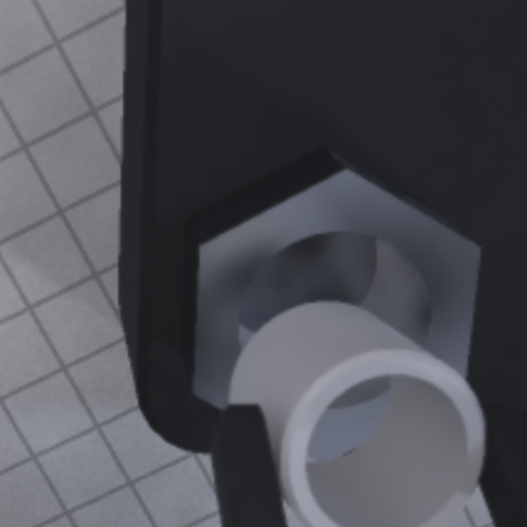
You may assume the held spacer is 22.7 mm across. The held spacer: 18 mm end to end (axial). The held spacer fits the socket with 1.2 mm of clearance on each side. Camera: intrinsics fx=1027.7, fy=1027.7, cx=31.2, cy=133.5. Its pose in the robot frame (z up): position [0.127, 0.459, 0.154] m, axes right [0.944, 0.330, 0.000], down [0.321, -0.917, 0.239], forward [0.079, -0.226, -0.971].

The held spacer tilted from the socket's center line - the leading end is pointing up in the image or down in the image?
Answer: down
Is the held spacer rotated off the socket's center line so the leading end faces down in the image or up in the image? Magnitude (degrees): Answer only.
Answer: 6° down
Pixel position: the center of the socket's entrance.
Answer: (334, 322)
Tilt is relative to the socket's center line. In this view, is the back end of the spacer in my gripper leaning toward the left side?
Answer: No
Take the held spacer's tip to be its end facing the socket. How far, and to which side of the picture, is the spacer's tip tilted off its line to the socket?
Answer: 7° to the left
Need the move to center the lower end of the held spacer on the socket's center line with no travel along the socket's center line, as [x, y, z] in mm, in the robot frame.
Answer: [3.1, 5.3, 0.0]
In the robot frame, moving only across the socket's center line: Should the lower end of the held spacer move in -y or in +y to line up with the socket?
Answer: +y
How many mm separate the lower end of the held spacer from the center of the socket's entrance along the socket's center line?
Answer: 11.5 mm
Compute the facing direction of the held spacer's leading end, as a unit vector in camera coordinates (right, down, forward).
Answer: [-0.12, -0.13, 0.98]
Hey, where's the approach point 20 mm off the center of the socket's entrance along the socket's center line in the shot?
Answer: (385, 396)
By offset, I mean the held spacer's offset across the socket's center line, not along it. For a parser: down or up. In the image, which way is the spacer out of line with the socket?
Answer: down
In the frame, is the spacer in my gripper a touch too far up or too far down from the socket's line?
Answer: down
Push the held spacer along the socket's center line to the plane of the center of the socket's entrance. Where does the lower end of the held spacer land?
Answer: (296, 350)
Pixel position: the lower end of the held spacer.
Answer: (320, 392)
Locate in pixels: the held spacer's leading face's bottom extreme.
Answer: (318, 480)
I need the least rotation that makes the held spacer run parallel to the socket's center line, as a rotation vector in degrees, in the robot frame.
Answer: [8, -5, 0]
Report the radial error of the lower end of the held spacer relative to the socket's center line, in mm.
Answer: 6.2
